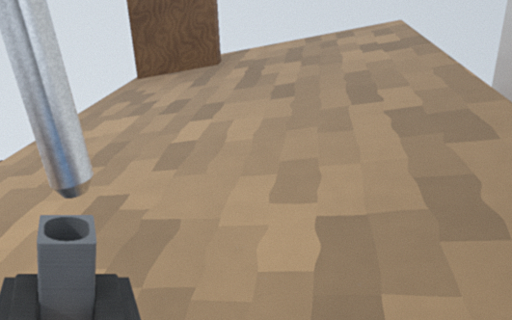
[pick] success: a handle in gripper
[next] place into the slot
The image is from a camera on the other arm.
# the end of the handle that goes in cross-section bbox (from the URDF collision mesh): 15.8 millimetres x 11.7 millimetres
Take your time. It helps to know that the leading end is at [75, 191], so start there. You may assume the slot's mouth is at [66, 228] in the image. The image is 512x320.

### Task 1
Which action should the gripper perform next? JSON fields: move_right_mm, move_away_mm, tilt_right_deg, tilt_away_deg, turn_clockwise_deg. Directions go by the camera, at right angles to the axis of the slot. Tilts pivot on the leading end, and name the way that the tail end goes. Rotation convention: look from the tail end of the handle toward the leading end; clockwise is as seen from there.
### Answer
{"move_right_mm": -2.3, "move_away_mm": 2.2, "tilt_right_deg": 16, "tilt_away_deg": 0, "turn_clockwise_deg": 5}
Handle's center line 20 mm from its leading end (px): [52, 116]
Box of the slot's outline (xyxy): [43, 216, 89, 241]
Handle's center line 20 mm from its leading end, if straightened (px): [76, 112]
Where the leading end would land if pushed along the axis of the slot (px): [74, 231]
